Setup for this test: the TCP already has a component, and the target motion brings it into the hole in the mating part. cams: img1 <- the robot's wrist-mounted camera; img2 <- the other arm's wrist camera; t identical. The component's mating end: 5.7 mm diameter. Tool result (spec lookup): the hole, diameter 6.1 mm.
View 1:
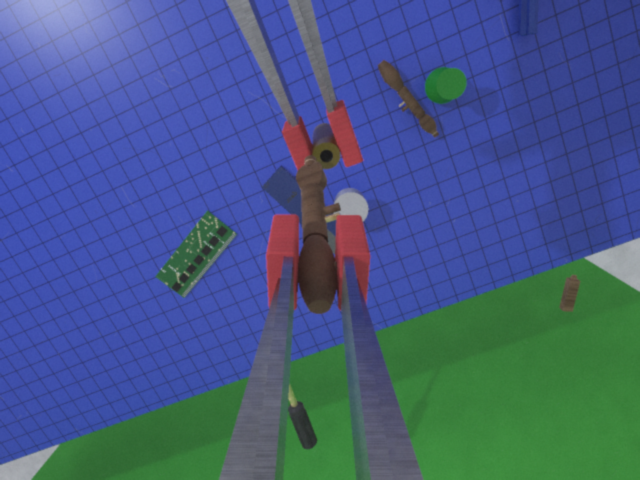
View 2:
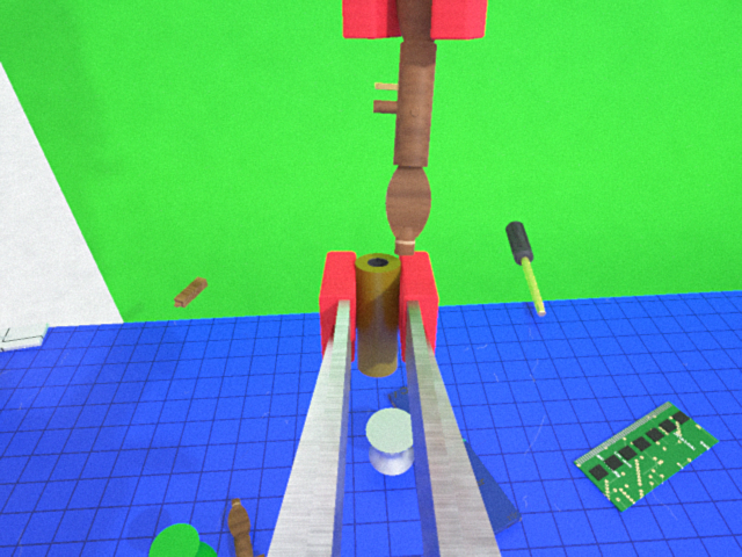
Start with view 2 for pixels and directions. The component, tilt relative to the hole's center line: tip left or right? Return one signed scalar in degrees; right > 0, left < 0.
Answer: -2

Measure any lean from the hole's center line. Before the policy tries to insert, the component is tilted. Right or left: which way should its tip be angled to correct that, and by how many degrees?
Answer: Right, 2 degrees

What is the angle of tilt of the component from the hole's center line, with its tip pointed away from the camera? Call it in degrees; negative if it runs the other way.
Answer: -15

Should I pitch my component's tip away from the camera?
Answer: Yes.

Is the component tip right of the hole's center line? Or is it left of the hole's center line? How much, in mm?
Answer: 7.5 mm right

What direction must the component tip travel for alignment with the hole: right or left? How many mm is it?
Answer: 7.5 mm left

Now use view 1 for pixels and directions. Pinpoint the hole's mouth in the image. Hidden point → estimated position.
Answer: (326, 156)

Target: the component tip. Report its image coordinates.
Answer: (310, 160)

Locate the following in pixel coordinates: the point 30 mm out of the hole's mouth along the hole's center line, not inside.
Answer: (328, 178)

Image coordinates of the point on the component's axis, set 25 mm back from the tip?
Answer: (312, 192)

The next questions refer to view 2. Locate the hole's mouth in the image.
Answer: (377, 262)

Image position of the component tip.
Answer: (404, 254)

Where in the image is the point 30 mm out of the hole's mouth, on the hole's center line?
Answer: (378, 159)

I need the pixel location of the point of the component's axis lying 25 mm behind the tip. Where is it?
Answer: (410, 164)

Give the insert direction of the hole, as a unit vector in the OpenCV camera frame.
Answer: [0.00, 0.89, 0.46]

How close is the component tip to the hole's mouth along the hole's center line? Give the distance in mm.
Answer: 3.5 mm

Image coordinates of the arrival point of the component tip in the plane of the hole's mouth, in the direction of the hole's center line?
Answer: (403, 265)

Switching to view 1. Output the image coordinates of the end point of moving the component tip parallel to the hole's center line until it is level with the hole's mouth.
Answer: (310, 157)
